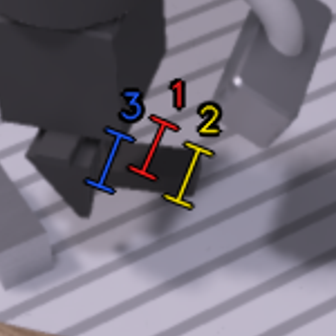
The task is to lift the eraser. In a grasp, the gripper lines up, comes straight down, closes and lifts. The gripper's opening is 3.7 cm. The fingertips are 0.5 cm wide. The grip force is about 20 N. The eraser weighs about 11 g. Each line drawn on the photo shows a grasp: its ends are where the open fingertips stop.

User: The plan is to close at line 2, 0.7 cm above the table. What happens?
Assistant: It's held firmly, and lifts cleanly.
